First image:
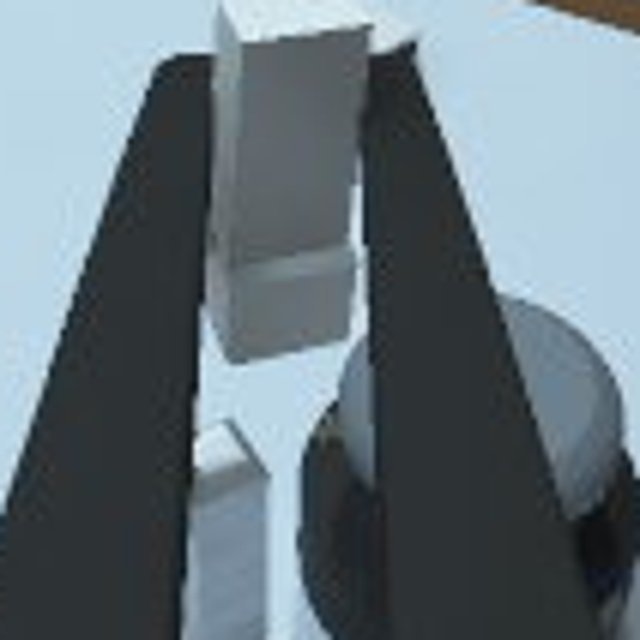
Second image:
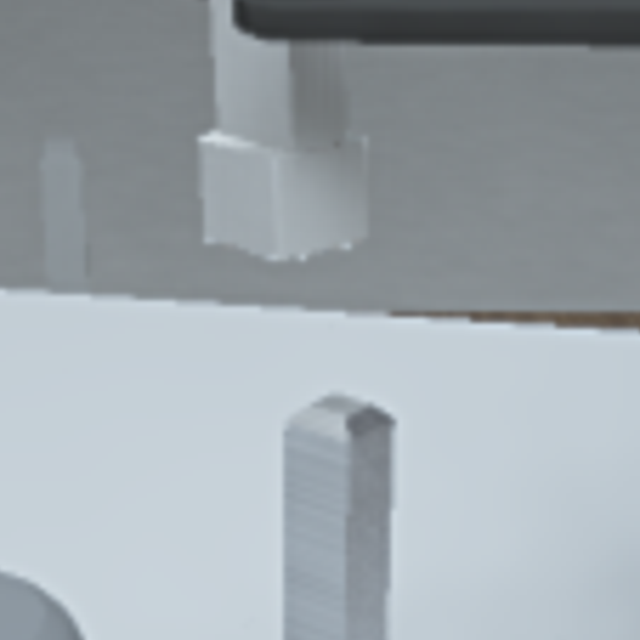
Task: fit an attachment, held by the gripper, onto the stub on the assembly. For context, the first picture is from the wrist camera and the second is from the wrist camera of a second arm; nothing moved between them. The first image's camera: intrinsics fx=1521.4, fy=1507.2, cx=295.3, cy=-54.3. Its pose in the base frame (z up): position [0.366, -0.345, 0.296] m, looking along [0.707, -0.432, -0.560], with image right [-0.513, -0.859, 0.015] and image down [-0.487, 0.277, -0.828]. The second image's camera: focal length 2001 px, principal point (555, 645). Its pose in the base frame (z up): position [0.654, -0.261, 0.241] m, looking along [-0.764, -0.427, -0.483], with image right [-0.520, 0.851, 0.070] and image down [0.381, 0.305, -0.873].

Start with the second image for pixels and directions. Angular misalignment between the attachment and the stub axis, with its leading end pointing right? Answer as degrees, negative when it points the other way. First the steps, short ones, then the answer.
Leading end at (287, 239)
20 mm back along its center line: (279, 68)
If it were straight, that would be at (288, 69)
The difference has a component of 8.4 px left
At about 8.8 px/mm, that's 8.4 / 8.8 = 1.0 mm
Its top leans asin(1.0 / 20) = 3° that way, so its leading end points right
Answer: 3
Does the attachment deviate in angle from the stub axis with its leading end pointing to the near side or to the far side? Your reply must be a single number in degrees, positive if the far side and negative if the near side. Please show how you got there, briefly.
If it were straight, the attachment would be seen about 72° from end-on
It's seen about 74° from end-on
Its top leans 74 - 72 = 2° to the far side, so its leading end points to the near side
Answer: -2
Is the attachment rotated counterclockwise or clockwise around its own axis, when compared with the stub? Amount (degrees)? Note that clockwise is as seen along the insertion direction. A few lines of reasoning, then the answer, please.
Across its leading end, its midline runs from (239, 250) to (332, 228)
Matched to the stub, that would run from (248, 253) to (324, 225)
So it's rolled about 12° clockwise
Answer: Clockwise, 12°
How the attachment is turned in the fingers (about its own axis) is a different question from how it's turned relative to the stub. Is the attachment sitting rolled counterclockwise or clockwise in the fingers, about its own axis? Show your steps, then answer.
Across its leading end, its midline runs from (239, 250) to (332, 228)
Square in the fingers, that would run from (229, 246) to (343, 232)
So it's rolled about 19° counterclockwise
Answer: Counterclockwise
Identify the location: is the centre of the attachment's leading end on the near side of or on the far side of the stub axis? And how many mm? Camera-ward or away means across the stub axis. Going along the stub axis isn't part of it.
Far side, 4.2 mm
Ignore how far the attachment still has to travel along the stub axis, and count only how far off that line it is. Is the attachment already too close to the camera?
No
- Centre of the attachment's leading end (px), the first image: (270, 309)
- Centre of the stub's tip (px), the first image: (214, 450)
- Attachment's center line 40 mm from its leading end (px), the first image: (293, 23)
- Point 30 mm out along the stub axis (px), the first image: (209, 271)
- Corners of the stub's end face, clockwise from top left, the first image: (181, 443), (223, 423), (247, 457), (204, 478)
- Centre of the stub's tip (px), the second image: (340, 404)
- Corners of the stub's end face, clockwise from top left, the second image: (307, 405), (336, 392), (373, 403), (345, 417)
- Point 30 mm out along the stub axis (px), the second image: (345, 162)
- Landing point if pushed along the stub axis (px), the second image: (286, 390)
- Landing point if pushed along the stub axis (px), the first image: (269, 419)
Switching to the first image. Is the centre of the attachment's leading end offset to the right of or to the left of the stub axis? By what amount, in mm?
Right, 6.6 mm
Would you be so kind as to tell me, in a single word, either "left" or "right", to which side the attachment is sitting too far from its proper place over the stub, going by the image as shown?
right
